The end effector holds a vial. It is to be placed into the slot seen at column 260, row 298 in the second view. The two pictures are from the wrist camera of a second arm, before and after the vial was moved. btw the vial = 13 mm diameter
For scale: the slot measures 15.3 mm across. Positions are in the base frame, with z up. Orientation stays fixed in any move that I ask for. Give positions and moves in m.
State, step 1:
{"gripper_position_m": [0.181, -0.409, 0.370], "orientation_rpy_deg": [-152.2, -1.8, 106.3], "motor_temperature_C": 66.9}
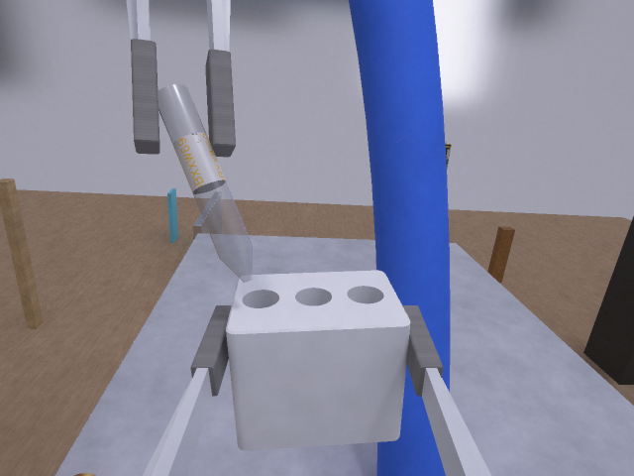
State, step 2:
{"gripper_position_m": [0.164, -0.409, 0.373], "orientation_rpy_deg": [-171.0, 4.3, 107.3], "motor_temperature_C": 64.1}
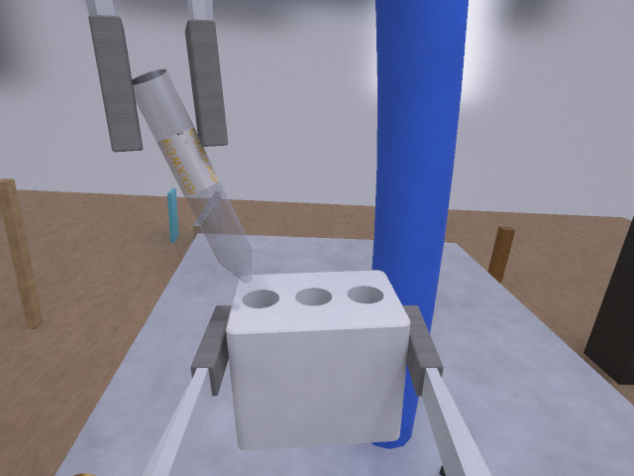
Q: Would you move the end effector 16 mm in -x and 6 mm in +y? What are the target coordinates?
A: [0.148, -0.403, 0.373]
